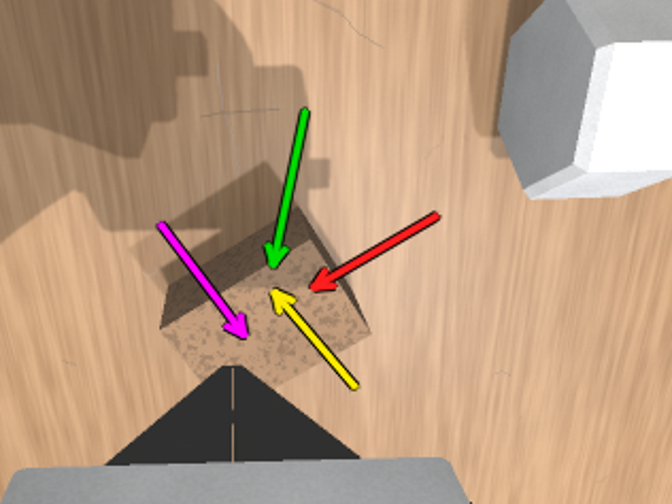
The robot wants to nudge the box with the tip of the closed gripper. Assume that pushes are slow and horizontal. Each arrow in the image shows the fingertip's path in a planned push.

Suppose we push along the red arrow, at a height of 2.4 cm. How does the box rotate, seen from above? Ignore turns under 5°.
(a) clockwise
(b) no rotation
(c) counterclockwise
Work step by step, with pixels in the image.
The push goes from (436, 216) to (314, 287).
In the image, it goes mostly left.
The center of mass is at (263, 308). Projected to the push's height, it's at (264, 316).
The push's line passes through the center of mass.
Pushing left, through the center of mass, slides it with almost no turn.
Answer: b
